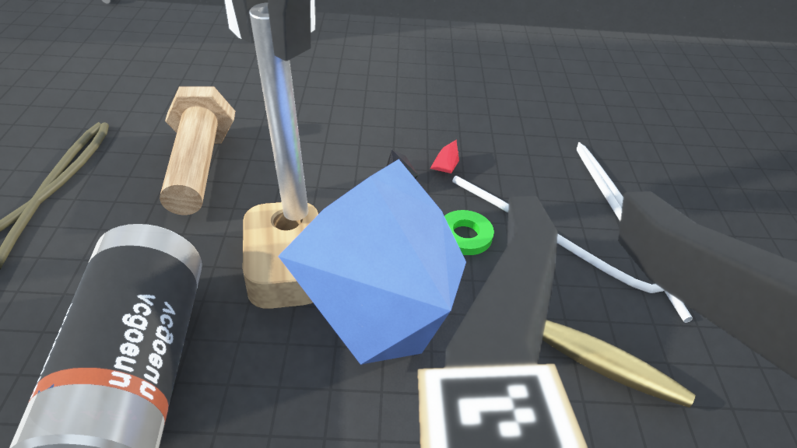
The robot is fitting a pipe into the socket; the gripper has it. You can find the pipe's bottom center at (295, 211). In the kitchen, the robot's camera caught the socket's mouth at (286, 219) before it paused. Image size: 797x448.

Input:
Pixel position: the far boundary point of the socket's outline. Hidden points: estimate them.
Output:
(285, 210)
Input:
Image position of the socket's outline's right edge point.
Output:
(300, 218)
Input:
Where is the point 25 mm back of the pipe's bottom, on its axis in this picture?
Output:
(290, 172)
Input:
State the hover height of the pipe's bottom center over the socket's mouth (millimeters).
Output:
2.9
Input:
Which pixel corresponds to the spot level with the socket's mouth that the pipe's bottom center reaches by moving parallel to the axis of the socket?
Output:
(296, 216)
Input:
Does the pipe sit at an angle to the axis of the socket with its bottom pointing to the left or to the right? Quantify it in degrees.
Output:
2 degrees right
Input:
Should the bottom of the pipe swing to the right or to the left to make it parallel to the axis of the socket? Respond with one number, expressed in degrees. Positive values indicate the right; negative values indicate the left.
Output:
-2
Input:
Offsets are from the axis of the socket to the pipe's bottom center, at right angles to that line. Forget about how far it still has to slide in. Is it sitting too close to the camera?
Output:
No
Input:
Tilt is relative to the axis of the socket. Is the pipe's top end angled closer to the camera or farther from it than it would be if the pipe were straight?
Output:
It's angled closer to the camera.
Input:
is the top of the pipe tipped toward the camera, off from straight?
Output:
yes
